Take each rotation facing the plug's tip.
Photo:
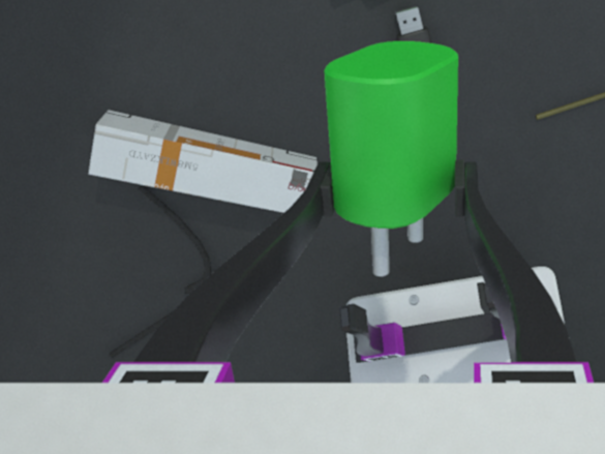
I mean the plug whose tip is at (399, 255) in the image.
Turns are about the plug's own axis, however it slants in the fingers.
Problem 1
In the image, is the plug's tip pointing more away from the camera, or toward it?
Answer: away
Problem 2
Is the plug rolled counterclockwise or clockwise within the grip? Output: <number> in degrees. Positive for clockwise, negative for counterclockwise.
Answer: -25
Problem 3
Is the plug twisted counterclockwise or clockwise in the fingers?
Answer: counterclockwise
